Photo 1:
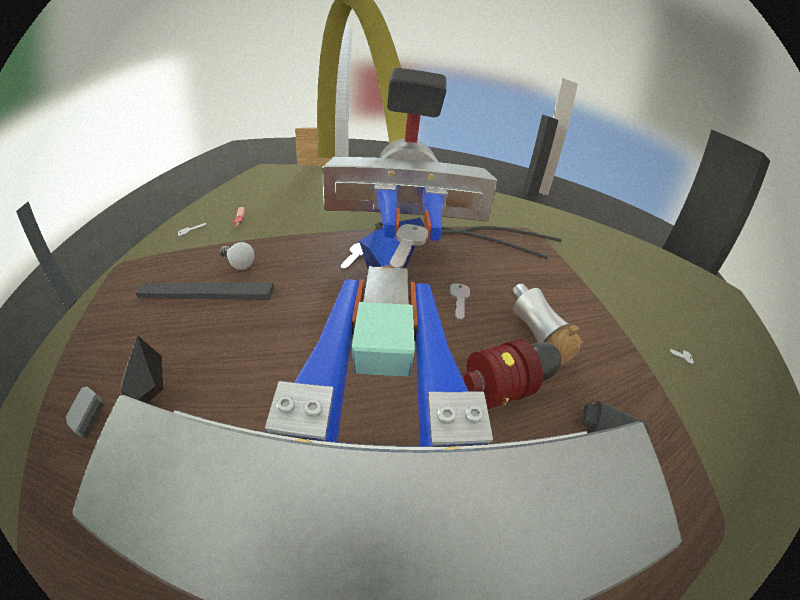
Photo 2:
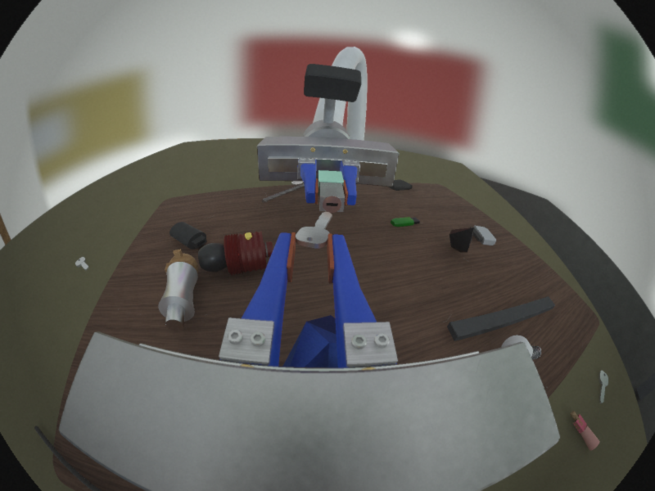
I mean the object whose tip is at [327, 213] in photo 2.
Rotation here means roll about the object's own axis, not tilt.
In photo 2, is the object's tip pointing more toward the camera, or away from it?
away
